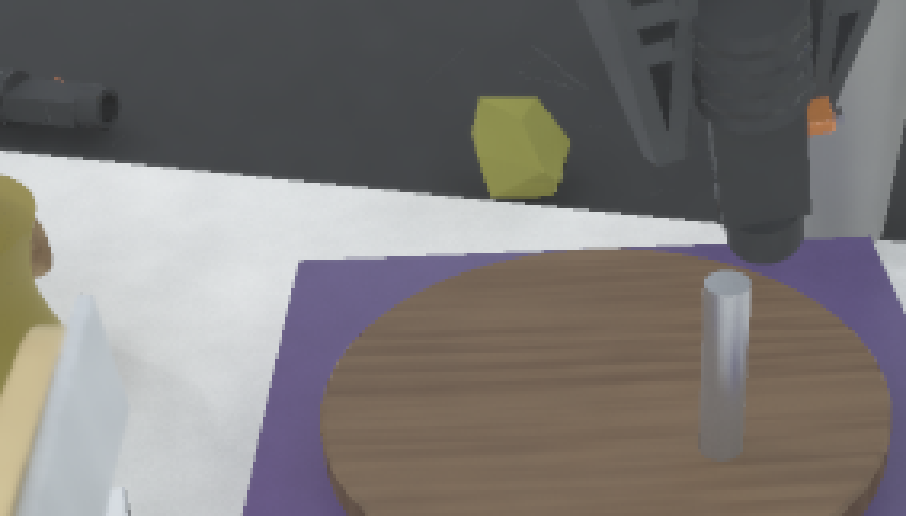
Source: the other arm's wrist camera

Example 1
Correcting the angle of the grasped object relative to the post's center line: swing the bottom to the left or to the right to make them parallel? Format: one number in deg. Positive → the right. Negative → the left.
-5
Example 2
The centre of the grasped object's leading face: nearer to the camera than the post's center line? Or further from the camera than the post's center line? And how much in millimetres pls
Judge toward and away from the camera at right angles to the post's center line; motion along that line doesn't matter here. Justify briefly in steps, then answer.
Bottom at [765, 234], post at [727, 283]
Gap along the axis ≈ 8.5 mm
Pushed straight on, it lands at [762, 276]
Its miss has a component of 8.2 px further from the camera
Scale that way ≈ 2.98 px/mm
Offset = 8.2 / 2.98 = 2.8 mm
Answer: 2.8 mm further
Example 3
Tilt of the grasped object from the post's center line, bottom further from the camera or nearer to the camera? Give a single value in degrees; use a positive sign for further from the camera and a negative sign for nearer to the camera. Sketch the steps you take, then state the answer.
If it were straight, the grasped object would be seen about 61° from end-on
It's seen about 38° from end-on
Its upper end leans 61 - 38 = 23° nearer to the camera, so its bottom points further from the camera
Answer: 23
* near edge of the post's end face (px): [726, 295]
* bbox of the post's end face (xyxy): [703, 270, 751, 295]
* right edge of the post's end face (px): [751, 284]
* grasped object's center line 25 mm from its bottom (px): [757, 136]
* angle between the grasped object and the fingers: 20°
